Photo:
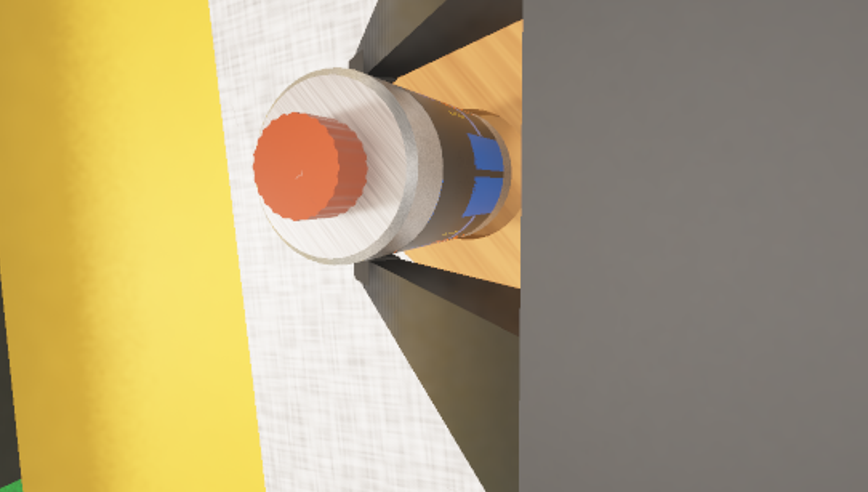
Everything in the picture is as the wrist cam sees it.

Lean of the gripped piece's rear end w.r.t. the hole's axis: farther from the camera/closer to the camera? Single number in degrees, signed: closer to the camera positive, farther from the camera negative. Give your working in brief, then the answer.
If it were straight, the gripped piece would be seen about 21° from end-on
It's seen about 21° from end-on
Its rear end leans 21 - 21 = 0°
Final answer: 0
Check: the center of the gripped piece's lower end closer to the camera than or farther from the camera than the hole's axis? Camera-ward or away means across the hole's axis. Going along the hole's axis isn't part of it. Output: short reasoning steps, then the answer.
Leading end at (451, 175), hole at (465, 175)
Gap along the axis ≈ 12.2 mm
Pushed straight in, it lands at (462, 175)
Its miss has a component of 3.4 px farther from the camera
Scale that way ≈ 2.37 px/mm
Offset = 3.4 / 2.37 = 1.4 mm
Final answer: Farther
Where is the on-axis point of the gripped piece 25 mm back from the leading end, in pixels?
(424, 173)
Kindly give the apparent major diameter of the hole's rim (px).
131
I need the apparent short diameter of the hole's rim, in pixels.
122
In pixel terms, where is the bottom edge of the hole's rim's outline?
(461, 239)
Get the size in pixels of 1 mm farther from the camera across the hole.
2.4
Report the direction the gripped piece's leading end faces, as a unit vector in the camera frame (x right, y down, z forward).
[0.45, -0.12, 0.88]
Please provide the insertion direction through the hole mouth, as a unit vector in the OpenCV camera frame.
[0.45, -0.12, 0.89]
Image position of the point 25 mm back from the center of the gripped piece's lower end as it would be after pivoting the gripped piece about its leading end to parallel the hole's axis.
(424, 173)
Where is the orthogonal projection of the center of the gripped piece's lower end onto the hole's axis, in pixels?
(454, 174)
